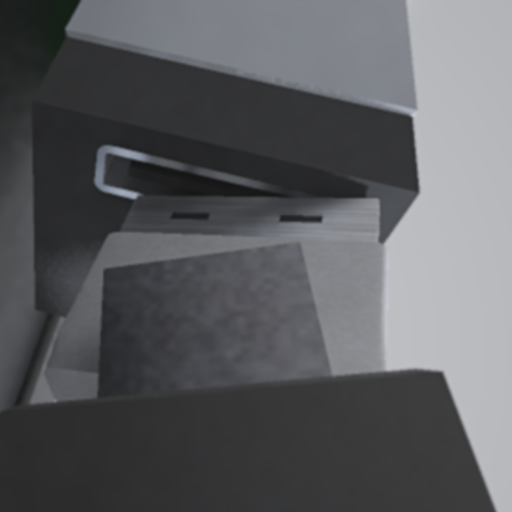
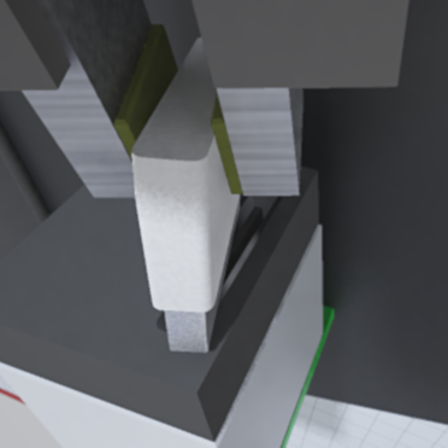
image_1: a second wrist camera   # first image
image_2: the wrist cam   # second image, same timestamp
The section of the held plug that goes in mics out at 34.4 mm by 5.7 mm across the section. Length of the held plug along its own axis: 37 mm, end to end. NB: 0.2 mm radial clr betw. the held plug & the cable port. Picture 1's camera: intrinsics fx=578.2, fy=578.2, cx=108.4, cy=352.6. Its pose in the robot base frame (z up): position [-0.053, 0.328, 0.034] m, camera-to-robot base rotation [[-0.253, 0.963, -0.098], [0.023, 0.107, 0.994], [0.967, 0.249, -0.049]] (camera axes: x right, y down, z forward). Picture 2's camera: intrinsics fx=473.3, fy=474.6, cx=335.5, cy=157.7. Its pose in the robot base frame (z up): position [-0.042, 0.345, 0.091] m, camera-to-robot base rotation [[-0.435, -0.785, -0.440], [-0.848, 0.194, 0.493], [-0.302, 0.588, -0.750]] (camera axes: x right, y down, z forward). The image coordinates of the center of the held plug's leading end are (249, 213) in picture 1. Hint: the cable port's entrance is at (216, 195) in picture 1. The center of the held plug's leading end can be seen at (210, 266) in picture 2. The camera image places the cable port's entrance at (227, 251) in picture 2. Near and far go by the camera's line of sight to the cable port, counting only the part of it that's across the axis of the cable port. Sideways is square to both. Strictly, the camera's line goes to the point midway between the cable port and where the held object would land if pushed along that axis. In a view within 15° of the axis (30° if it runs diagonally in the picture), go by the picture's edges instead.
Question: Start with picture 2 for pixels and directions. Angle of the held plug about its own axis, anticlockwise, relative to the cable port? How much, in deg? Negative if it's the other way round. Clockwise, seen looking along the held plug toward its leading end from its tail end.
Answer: +18
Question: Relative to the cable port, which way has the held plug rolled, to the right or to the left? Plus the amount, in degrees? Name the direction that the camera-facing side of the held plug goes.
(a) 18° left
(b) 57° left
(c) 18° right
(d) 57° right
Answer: c
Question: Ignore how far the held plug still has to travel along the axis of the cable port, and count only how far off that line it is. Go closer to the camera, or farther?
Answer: Farther.
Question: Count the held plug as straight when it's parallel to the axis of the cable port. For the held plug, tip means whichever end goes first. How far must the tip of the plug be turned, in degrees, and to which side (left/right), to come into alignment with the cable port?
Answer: 7 degrees, right
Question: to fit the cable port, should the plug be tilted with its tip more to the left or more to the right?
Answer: right
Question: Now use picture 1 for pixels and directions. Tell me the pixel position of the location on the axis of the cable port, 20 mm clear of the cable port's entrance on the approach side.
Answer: (196, 296)
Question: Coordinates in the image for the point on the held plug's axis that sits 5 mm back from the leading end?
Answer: (244, 233)
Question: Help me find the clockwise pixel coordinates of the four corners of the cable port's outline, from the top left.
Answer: (105, 151), (340, 208), (323, 238), (102, 184)
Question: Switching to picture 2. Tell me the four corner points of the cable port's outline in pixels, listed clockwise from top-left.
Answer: (252, 190), (277, 196), (194, 333), (162, 323)
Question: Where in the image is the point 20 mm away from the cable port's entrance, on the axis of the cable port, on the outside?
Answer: (212, 171)
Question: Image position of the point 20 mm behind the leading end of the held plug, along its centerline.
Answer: (206, 181)
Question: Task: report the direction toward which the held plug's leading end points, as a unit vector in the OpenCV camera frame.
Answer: [-0.12, 0.81, 0.57]
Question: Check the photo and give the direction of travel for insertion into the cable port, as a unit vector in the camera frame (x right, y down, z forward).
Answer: [-0.01, 0.79, 0.62]
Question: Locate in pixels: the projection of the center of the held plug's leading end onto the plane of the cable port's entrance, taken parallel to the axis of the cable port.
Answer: (211, 271)
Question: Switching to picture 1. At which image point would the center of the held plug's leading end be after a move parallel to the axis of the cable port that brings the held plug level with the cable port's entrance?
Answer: (250, 207)
